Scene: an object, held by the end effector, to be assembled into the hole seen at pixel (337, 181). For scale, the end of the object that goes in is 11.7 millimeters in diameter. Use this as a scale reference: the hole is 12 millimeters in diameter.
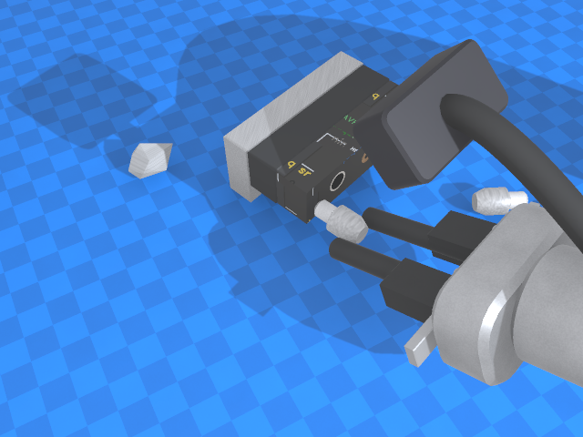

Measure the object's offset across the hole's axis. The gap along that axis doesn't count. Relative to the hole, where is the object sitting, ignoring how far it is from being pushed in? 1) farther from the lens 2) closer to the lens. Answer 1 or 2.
2

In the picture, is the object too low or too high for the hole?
It's too low in the picture.
